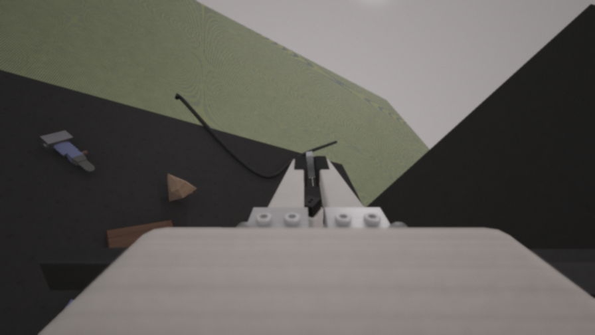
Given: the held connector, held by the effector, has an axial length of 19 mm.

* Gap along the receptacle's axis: 10.4 mm
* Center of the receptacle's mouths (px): [310, 200]
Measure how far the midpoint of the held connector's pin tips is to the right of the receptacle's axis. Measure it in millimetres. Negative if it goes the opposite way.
1.4
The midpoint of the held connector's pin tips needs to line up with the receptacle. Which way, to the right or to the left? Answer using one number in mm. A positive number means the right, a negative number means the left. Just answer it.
-1.4
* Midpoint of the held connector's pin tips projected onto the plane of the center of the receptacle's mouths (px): [312, 200]
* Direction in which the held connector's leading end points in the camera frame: [0.13, 0.90, 0.43]
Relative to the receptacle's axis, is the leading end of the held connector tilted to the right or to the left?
Right
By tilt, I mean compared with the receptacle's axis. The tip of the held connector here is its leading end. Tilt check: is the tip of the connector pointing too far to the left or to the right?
right
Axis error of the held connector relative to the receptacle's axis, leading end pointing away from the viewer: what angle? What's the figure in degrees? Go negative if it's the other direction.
2
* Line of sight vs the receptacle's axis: 58°
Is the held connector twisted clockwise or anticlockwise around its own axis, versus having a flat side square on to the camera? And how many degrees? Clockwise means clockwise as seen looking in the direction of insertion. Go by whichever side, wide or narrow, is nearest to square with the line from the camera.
Hard to tell from this view: somewhere between 65° clockwise and 7° anticlockwise. I'd look again from closer, or from another side.
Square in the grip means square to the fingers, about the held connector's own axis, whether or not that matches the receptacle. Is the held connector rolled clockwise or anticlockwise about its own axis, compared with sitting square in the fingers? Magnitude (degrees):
Unclear from this view: somewhere between 54° clockwise and 18° anticlockwise. I'd look again from closer, or from another side.
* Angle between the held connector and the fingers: 83°
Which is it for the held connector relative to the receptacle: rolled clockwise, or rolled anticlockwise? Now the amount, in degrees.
Hard to tell from this view: probably between 20° anticlockwise and 92° anticlockwise. I'd look again from closer, or from another side.
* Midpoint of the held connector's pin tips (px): [312, 184]
